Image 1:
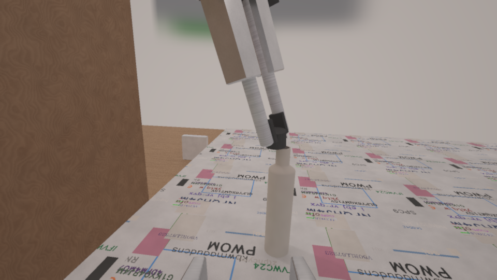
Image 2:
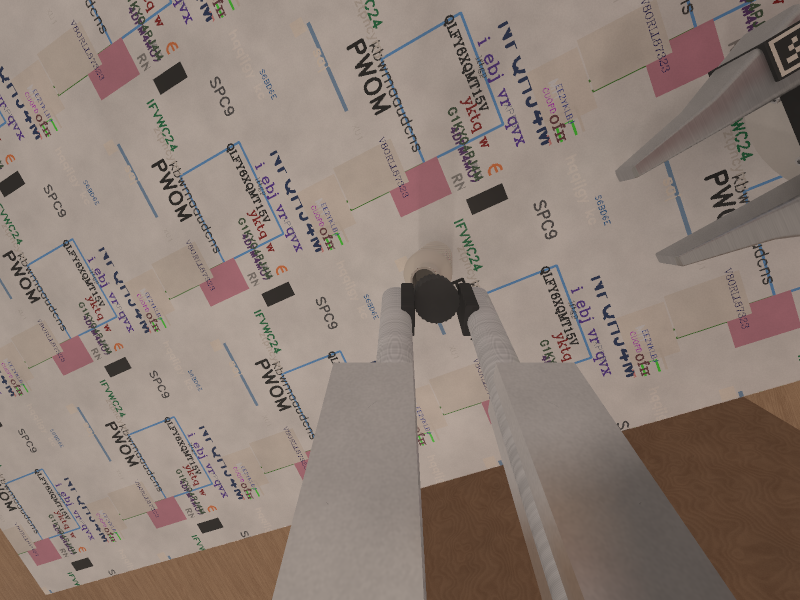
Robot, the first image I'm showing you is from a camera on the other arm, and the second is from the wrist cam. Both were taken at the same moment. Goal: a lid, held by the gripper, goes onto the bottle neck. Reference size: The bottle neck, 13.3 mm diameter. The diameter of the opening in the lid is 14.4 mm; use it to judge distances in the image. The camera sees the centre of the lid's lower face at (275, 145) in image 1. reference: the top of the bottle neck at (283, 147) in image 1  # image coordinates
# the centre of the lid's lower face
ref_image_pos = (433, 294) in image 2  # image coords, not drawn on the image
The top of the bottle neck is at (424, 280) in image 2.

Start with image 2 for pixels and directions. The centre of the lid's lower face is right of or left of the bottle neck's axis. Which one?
right

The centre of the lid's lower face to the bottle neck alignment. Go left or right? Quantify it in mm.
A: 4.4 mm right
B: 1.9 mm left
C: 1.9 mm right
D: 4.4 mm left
D

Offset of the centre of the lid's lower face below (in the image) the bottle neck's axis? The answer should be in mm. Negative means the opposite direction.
6.1

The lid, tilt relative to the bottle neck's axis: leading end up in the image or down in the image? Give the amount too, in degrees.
0°

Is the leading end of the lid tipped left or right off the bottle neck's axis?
left
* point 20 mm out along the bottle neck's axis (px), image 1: (285, 125)
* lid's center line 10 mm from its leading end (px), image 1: (275, 135)
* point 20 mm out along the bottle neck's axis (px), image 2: (420, 288)
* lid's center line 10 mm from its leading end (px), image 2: (435, 299)
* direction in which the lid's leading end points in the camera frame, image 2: [0.00, -0.21, 0.98]
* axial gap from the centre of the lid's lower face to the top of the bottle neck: 1.5 mm
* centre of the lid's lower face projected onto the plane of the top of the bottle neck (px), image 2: (433, 294)
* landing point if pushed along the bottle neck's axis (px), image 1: (275, 147)
